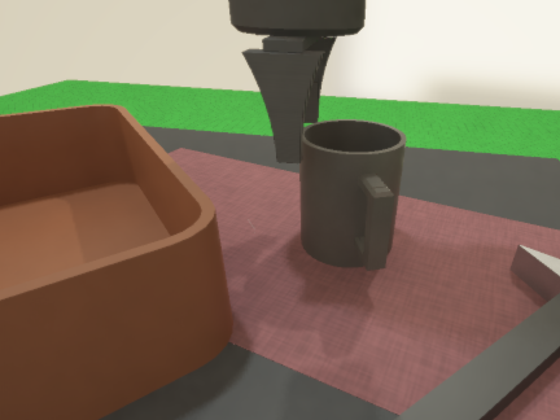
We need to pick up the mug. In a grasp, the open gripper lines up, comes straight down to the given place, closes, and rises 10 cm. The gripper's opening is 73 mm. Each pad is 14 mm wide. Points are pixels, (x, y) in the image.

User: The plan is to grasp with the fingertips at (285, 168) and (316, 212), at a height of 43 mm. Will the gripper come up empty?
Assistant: Yes
